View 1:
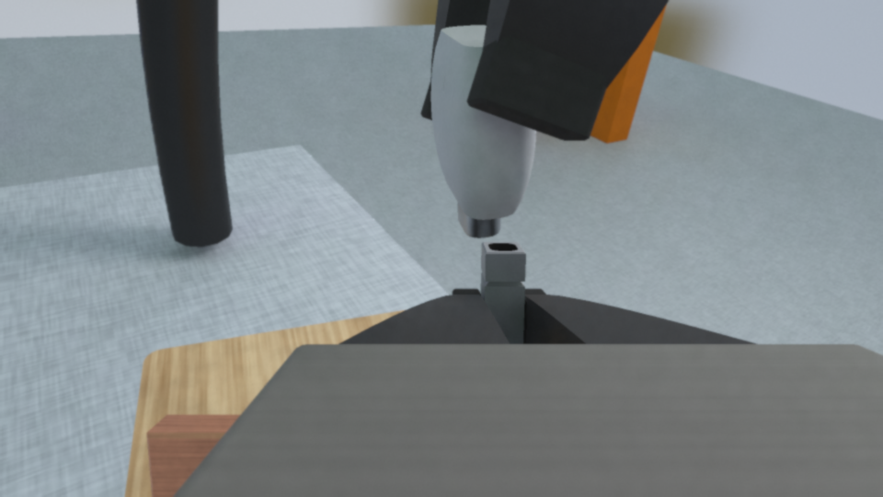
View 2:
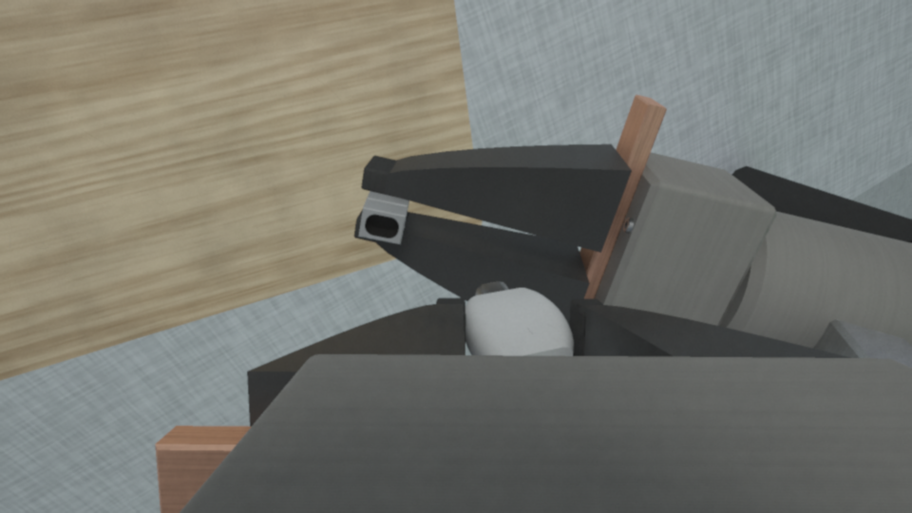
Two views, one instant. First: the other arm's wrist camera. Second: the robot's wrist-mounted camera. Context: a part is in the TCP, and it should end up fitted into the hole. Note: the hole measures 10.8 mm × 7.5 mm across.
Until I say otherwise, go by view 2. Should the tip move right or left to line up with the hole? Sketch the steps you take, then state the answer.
Tip at [490, 291], hole at [381, 226]
Gap along the axis ≈ 12.1 mm
Pushed straight in, it lands at [488, 273]
Its miss has a component of 109.5 px right
Scale that way ≈ 3.07 px/mm
Offset = 109.5 / 3.07 = 35.7 mm
Final answer: left

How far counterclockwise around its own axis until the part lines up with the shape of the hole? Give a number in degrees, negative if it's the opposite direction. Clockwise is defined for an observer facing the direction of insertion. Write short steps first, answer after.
Across its tip, its midline runs from [475, 294] to [505, 288]
Matched to the hole, that would run from [476, 291] to [504, 291]
So it's rolled about 12° counterclockwise
Final answer: -12

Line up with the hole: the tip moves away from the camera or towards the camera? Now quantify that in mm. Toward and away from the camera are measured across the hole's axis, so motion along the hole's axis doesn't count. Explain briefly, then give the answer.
View 2: tip at [490, 291], hole at [381, 226]
View 1: tip at [478, 225], hole at [502, 246]
Let g be the gap along the axis, d the offset away from view 2's camera, and s the offset to the right in view 2
s ≈ 35.7 mm
In view 2 it looks 9.4 mm out along the axis: 0.41 g + 0.88 d - 0.22 s = 9.4
In view 1 it looks 4.0 mm out along the axis: 0.98 g - 0.05 d - 0.2 s = 4.0
Solving: g = 12.1 mm, d = 14.0 mm
Final answer: towards, 14.0 mm

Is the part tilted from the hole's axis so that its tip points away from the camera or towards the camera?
towards
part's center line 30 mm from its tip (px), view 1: [478, 63]
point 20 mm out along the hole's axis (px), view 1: [504, 171]
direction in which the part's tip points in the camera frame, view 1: [0.04, 0.86, 0.51]
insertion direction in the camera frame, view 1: [0.00, 0.98, 0.21]
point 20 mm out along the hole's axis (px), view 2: [373, 254]
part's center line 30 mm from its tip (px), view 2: [530, 354]
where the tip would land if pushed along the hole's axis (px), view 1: [478, 286]

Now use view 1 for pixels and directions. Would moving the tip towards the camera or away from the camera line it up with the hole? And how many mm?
away, 37.9 mm
